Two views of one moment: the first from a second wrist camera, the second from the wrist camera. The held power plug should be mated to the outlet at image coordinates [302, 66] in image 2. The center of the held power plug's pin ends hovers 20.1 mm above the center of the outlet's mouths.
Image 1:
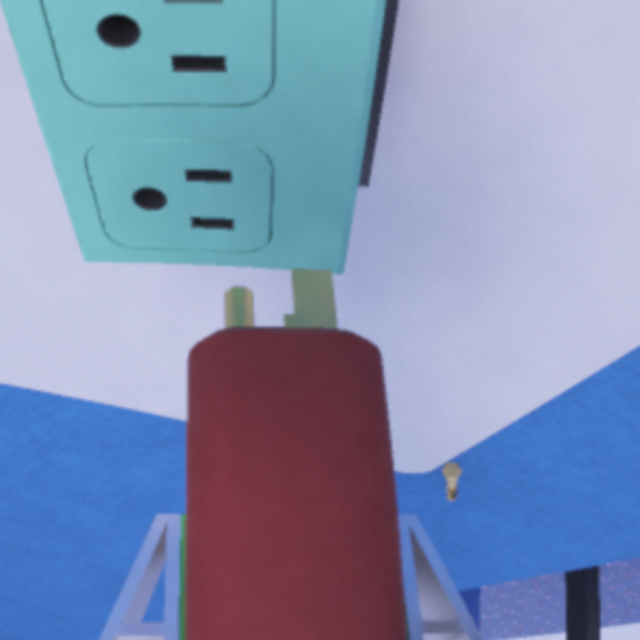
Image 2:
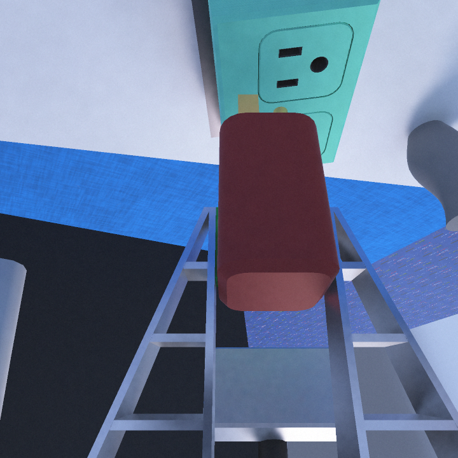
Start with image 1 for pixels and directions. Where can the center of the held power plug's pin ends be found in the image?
(275, 293)
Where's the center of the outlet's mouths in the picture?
(181, 199)
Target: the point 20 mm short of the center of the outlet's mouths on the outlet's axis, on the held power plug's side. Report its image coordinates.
(166, 285)
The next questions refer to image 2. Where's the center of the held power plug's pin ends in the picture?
(262, 111)
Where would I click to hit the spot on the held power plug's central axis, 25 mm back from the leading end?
(266, 170)
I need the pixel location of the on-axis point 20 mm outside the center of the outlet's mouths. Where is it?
(315, 105)
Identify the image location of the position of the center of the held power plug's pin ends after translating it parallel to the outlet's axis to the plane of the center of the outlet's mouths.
(254, 72)
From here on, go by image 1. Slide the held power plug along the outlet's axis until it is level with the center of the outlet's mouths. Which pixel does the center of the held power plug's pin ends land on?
(281, 205)
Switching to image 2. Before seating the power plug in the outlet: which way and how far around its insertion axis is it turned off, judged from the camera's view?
clockwise 3°
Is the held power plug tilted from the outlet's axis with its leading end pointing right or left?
right
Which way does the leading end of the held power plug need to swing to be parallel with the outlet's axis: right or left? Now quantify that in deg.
6° left
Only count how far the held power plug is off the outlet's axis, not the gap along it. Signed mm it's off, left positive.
17.0 mm
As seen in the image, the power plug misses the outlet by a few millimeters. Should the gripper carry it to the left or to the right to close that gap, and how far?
To the right, 17.0 mm
